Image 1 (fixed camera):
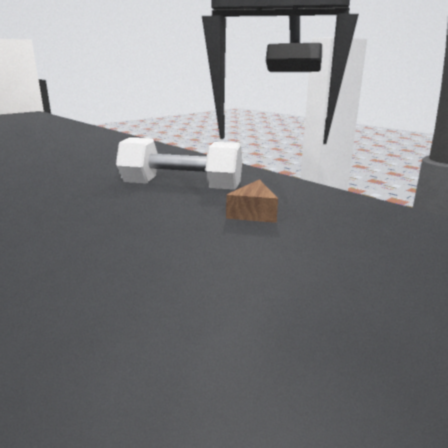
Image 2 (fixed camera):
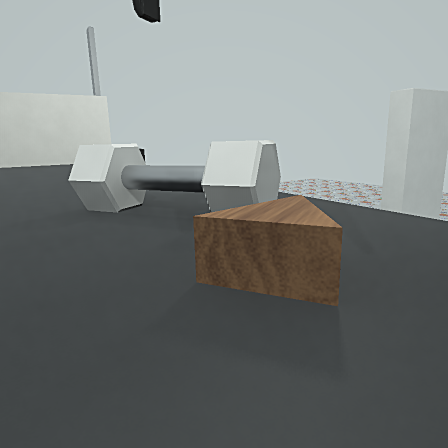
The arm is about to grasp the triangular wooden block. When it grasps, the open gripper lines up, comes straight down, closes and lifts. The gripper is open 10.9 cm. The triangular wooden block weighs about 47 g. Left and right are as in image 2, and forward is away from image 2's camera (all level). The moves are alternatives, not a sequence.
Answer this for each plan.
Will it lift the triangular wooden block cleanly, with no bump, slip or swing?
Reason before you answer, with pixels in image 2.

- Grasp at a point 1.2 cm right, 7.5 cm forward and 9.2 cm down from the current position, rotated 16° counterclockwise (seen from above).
Open fingertips: (199, 231) and (402, 235)
Their height above the table: 1.5 cm
Way in: clear.
The fingers overlap it by 1.7 cm from their tips.
Width at the pads: 2.7 cm
Once gripped, the pads press on it about 25° from head-on.
Weight: about 47 g
Center of mass: (277, 242), 2.3 cm horizontally from the middle of where it's gripped
The pads can hold that.
Answer: Yes.

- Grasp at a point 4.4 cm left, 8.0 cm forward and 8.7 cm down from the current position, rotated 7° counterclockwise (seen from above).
Open fingertips: (112, 220) and (291, 231)
Their height above the table: 1.9 cm
Way in: a finger hits the triangular wooden block at (290, 209).
Answer: No.

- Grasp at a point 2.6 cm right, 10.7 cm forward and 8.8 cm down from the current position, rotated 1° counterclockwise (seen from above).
Open fingertips: (228, 208) and (402, 219)
Their height above the table: 1.9 cm
Way in: clear.
Between the pads: nothing. They close 0.5 cm to the side of it.
Answer: No.
